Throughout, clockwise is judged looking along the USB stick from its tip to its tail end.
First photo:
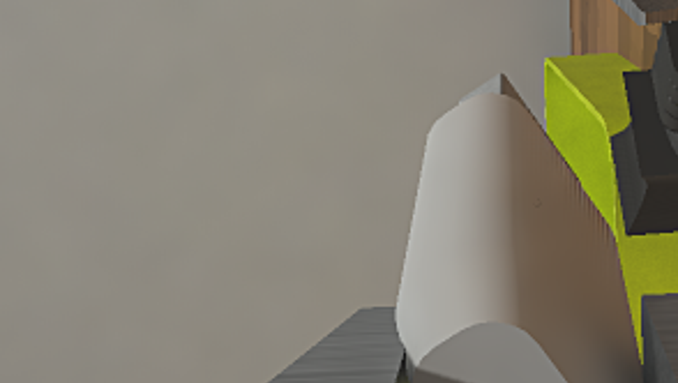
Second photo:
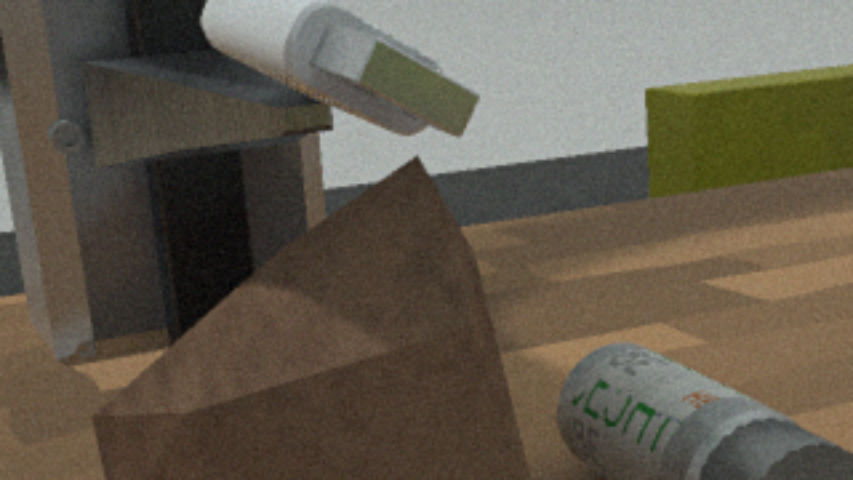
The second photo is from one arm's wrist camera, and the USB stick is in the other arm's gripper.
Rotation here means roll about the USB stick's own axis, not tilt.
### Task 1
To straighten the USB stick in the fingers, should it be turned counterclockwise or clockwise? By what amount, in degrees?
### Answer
32° counterclockwise

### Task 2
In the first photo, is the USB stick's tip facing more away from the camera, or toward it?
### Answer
away

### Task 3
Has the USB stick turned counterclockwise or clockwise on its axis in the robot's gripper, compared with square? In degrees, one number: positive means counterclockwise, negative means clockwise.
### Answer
-32
